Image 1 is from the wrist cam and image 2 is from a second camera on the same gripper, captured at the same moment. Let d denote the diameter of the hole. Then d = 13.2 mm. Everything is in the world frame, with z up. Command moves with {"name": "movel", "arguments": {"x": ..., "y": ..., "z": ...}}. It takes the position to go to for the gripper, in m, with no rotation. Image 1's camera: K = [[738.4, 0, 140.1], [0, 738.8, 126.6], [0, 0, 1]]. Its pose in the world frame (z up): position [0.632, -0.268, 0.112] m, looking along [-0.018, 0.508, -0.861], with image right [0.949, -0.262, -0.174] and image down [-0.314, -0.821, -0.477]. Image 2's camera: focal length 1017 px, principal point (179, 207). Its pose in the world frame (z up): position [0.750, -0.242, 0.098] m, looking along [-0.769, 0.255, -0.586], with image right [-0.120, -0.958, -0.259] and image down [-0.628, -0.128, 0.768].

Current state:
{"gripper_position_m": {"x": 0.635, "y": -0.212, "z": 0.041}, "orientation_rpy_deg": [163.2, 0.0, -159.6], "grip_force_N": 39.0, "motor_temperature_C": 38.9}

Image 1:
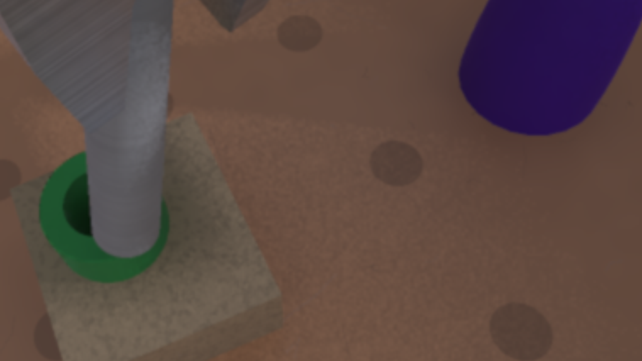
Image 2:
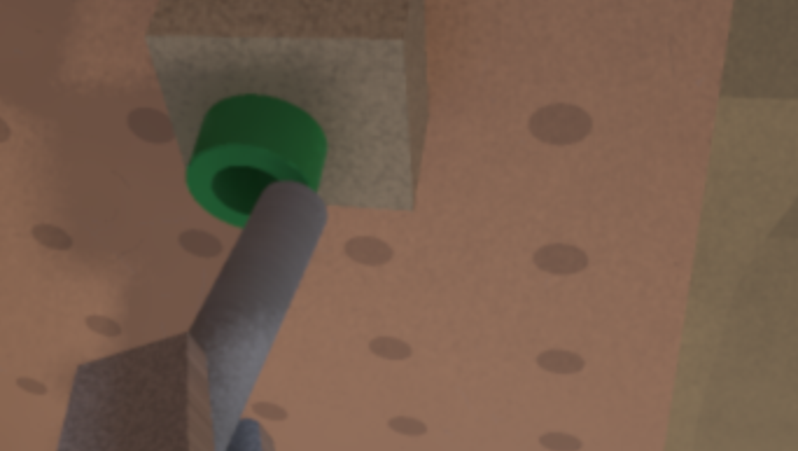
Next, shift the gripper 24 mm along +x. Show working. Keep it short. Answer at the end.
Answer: Now at {"x": 0.635, "y": -0.212, "z": 0.041}
Move by {"x": 0.024, "y": 0.000, "z": 0.000}
x: 0.635 + 0.024 = 0.659
y: -0.212 + 0.000 = -0.212
z: 0.041 + 0.000 = 0.041
Answer: {"name": "movel", "arguments": {"x": 0.659, "y": -0.212, "z": 0.041}}
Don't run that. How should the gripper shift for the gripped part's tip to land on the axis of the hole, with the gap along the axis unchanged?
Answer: {"name": "movel", "arguments": {"x": 0.631, "y": -0.203, "z": 0.041}}
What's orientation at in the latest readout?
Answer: [163.2, 0.0, -159.6]
